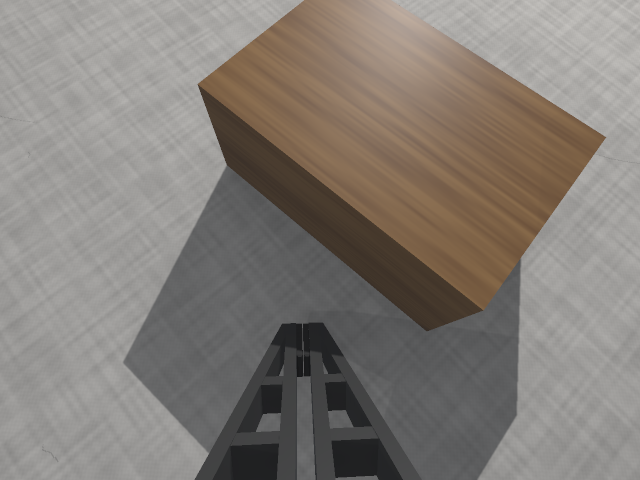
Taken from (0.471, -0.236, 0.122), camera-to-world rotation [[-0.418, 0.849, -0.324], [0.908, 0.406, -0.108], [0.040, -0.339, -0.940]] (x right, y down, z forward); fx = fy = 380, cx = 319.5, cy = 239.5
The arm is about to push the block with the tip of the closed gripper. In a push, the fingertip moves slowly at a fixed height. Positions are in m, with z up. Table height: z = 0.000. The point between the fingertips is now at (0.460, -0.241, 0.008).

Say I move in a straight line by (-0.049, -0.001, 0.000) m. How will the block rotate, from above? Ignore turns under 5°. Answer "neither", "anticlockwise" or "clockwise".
neither

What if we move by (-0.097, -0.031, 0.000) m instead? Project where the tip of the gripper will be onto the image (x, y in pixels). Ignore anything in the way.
(340, 63)
